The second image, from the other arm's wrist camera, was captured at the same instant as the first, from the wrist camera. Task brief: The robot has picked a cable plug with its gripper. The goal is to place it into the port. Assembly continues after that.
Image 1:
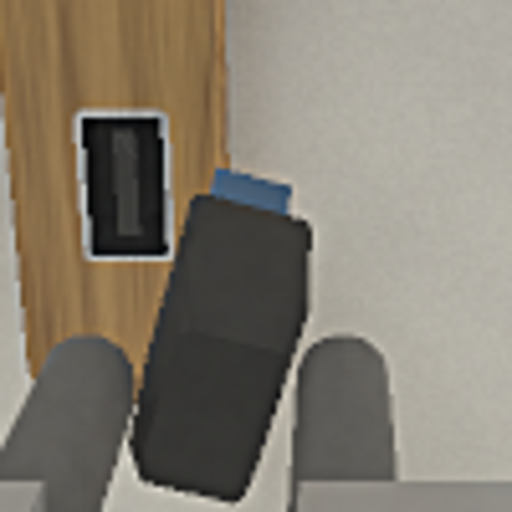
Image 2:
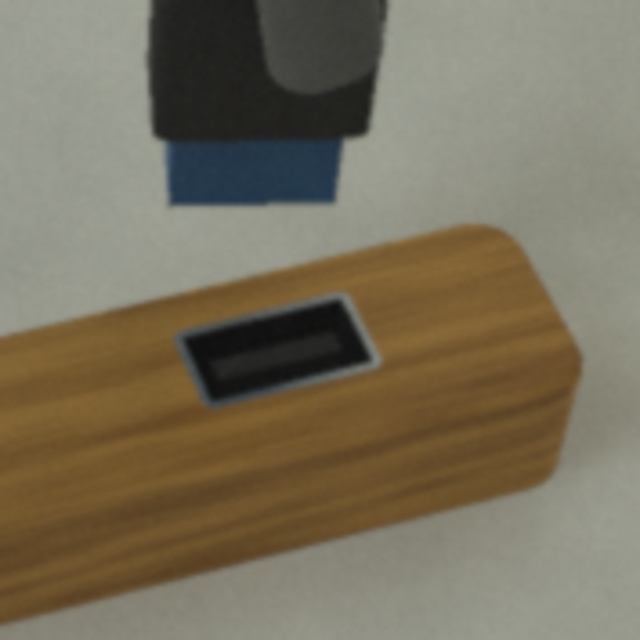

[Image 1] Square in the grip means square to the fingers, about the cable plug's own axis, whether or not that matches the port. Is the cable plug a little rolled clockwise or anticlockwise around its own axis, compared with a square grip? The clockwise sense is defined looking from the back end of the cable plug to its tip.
Clockwise
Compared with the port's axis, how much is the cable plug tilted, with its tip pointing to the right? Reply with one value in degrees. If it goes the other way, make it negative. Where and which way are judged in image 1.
0
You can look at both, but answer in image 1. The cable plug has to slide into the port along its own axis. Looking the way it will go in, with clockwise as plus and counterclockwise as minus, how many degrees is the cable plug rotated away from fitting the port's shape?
+16°
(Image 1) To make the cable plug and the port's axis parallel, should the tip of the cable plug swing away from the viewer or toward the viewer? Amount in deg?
0°
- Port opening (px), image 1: [125, 187]
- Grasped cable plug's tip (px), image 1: [234, 242]
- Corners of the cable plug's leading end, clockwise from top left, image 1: [216, 165], [291, 185], [250, 315], [178, 297]
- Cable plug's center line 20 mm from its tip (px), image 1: [220, 350]
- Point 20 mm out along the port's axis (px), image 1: [99, 282]
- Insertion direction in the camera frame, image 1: [-0.01, -0.44, 0.90]
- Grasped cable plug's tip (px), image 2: [248, 177]
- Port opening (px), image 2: [277, 349]
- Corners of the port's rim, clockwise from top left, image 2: [181, 337], [341, 297], [374, 362], [211, 402]
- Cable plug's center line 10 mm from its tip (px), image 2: [256, 97]
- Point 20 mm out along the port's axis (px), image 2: [295, 197]
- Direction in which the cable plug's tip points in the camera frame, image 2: [0.03, 0.58, 0.81]
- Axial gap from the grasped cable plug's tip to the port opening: 10.5 mm
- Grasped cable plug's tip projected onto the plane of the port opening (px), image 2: [240, 256]
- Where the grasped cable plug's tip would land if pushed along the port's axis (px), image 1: [240, 195]
